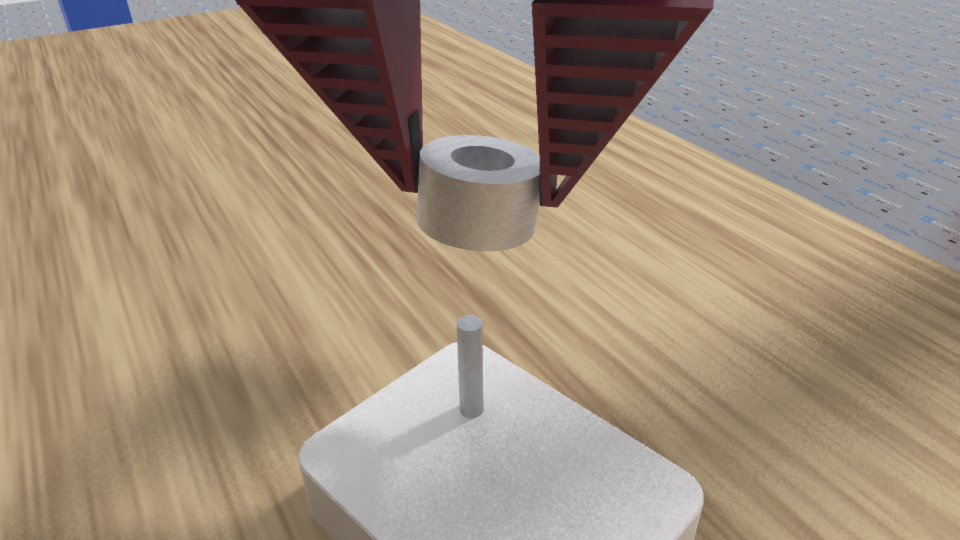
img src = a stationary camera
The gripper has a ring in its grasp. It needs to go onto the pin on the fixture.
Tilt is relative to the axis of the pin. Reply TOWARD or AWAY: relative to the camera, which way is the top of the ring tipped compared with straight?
AWAY
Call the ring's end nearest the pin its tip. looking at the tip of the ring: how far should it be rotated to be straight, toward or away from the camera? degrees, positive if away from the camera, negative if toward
+4°
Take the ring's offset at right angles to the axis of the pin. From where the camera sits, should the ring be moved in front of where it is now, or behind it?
in front
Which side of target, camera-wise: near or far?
Far.
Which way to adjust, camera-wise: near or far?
Near.
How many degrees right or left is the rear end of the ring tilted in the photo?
6° right.
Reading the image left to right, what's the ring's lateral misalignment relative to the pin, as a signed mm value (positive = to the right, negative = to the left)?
+2.5 mm
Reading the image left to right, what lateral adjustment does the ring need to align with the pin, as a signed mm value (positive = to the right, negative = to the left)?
-2.5 mm
